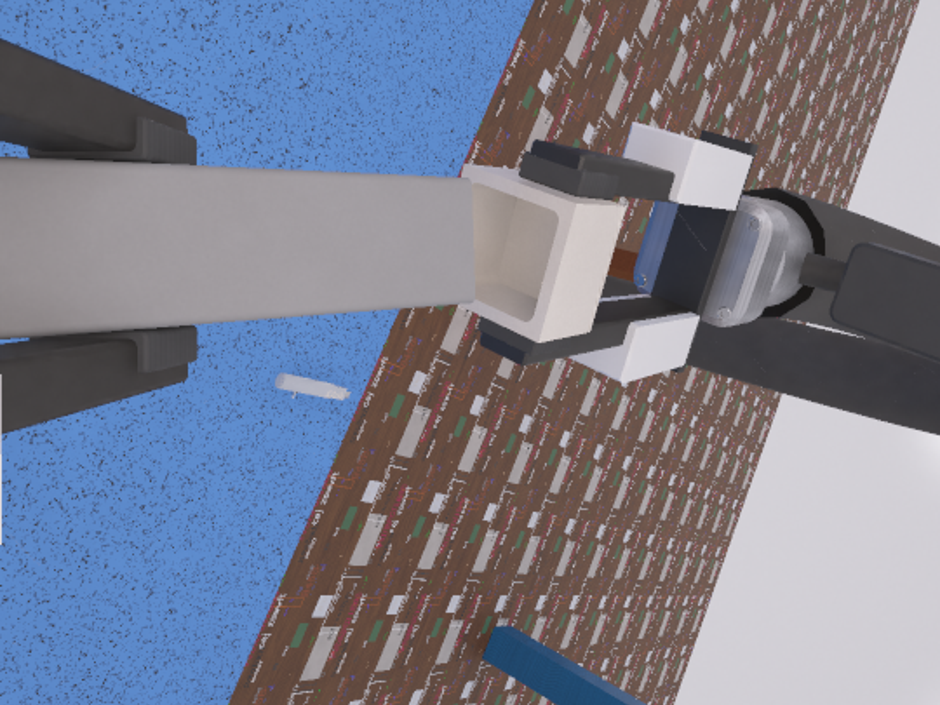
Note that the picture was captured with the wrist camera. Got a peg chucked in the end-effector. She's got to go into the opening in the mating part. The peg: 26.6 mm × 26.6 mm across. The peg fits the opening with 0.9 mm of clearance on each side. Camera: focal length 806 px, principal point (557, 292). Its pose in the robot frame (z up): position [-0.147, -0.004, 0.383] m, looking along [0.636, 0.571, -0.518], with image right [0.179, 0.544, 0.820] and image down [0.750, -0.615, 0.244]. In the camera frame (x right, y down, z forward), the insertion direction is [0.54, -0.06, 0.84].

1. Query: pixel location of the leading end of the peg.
(439, 241)
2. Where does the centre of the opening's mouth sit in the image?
(500, 251)
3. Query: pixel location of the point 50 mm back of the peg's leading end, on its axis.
(206, 245)
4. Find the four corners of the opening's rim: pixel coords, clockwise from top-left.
(470, 180), (561, 213), (531, 325), (445, 285)
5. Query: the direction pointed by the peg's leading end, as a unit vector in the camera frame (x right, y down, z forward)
[0.75, -0.06, 0.65]
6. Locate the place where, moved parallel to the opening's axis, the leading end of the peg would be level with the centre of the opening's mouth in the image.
(502, 240)
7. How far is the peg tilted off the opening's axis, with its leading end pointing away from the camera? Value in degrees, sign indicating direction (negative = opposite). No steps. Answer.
-16
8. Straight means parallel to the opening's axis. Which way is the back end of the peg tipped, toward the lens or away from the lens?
Away from the lens
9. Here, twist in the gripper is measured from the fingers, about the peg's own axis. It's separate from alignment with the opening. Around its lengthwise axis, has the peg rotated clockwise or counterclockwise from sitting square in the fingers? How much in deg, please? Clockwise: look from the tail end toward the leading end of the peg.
0°
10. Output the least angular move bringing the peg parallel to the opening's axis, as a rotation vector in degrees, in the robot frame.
[-13, 9, -4]
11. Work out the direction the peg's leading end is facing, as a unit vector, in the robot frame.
[0.51, 0.82, 0.27]
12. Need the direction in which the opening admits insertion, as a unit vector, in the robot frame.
[0.58, 0.81, -0.01]
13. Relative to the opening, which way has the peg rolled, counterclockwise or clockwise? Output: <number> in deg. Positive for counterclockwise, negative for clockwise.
20
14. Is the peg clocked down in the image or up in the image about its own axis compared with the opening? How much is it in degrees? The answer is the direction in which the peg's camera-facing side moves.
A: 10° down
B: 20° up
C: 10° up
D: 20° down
B
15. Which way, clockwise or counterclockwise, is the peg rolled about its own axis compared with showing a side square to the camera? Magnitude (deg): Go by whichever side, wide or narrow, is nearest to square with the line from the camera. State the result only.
Counterclockwise, 1°
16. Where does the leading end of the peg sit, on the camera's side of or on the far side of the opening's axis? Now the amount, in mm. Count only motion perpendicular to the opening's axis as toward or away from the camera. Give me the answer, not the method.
Camera's side, 0.7 mm
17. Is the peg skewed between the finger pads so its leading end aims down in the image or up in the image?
Up
